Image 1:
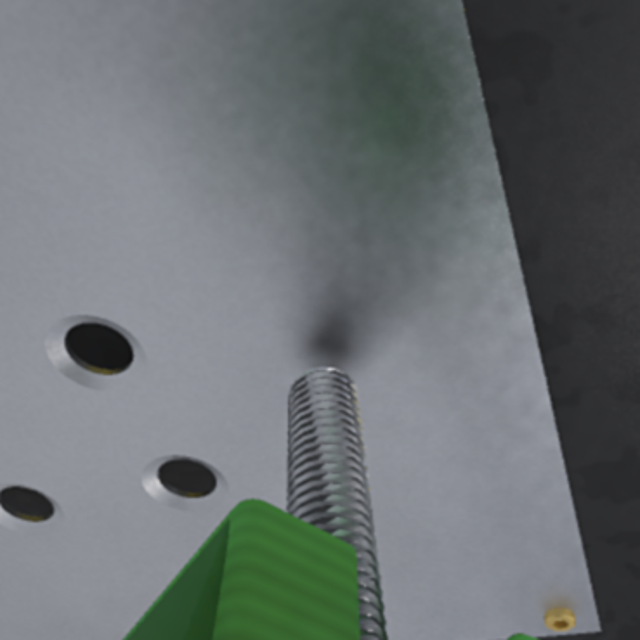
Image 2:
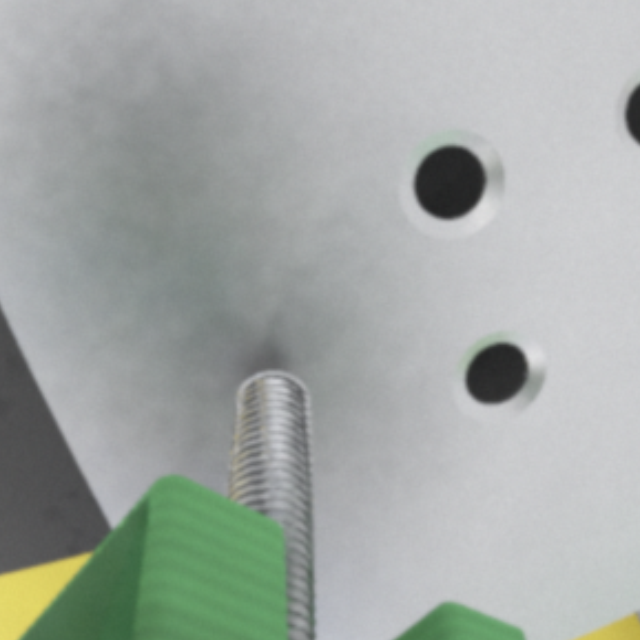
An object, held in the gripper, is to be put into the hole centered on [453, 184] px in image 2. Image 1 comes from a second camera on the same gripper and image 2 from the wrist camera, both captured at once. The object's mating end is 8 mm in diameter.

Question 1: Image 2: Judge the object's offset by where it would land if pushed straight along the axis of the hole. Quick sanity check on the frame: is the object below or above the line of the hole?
Below

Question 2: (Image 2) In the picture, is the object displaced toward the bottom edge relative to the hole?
Yes

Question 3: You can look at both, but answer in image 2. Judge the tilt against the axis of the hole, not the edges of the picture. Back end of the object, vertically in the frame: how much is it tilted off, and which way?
7°, down

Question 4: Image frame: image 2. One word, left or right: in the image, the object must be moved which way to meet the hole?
right

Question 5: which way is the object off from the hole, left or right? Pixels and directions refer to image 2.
left

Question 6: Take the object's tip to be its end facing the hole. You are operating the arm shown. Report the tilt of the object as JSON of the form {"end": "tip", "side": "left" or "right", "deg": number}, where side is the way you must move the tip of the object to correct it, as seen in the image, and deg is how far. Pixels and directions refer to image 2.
{"end": "tip", "side": "left", "deg": 8}

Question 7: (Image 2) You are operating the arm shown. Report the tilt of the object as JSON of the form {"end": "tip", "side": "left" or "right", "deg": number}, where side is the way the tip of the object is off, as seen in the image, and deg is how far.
{"end": "tip", "side": "right", "deg": 8}

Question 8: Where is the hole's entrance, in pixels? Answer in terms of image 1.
[185, 484]

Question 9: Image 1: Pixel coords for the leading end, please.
[322, 393]

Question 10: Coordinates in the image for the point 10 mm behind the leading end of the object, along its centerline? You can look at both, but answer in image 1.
[326, 454]

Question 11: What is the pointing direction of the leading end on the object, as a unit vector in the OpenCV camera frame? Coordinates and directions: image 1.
[-0.05, -0.51, 0.86]

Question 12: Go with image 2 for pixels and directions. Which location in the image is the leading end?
[273, 399]

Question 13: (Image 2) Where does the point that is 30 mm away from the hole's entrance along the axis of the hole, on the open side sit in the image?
[582, 275]

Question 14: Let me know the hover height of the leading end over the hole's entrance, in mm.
3.5

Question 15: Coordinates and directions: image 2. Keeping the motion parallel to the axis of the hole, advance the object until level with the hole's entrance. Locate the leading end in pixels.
[270, 385]

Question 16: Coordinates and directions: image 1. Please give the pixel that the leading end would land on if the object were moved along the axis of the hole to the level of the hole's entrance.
[325, 372]
